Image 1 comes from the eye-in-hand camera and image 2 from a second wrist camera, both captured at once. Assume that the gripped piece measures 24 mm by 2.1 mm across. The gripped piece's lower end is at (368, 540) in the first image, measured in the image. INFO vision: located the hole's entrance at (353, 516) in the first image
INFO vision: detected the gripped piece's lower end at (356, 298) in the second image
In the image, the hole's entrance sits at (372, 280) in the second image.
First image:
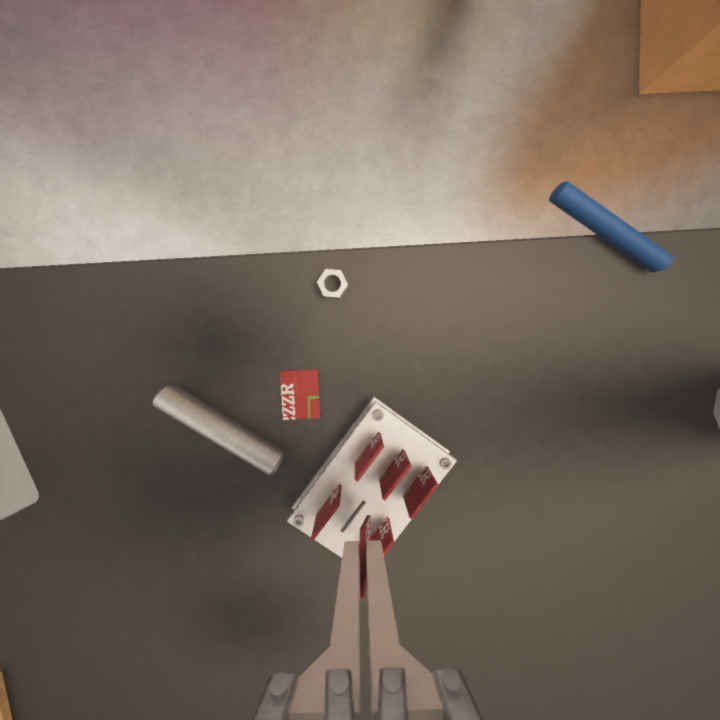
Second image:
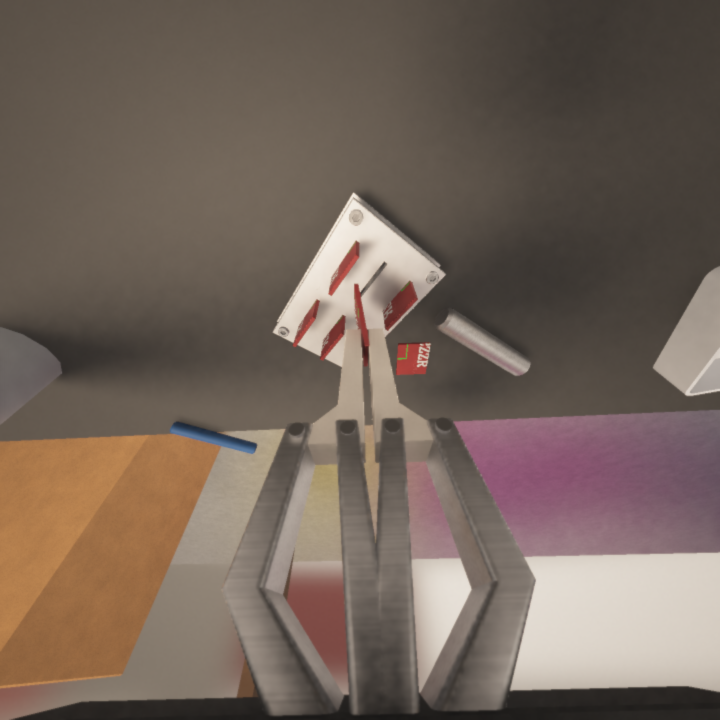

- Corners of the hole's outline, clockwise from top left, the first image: (363, 500), (366, 502), (343, 533), (339, 530)
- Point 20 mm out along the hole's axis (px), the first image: (352, 541)
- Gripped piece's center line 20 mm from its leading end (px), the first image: (364, 552)
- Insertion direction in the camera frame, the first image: [-0.02, -0.08, 1.00]
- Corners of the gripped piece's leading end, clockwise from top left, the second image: (353, 283), (358, 282), (358, 311), (354, 312)
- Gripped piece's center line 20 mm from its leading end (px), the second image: (362, 333)
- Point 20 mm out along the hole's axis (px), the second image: (373, 297)
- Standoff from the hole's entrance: 19.9 mm
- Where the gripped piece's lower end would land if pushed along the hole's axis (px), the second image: (356, 281)
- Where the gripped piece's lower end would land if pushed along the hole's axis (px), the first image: (367, 515)
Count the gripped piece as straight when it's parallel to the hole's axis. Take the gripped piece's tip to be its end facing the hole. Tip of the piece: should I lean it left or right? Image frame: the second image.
Right.
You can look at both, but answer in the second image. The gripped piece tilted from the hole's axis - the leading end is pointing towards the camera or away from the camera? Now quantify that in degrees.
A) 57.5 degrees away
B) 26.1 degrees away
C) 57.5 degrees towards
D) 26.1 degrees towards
D
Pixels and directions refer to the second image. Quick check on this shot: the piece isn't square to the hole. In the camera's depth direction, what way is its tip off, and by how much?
Toward the camera, 26.1°
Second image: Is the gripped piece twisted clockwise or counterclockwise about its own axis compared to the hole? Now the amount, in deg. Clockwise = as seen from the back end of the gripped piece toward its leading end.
37.4 degrees counterclockwise
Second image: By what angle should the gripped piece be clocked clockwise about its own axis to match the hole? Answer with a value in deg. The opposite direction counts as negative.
37.4
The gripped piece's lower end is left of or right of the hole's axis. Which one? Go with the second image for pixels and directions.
Left
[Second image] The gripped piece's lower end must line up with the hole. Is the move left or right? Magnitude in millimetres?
8.7 mm right
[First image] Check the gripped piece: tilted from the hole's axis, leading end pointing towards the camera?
No
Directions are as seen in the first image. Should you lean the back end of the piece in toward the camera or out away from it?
away
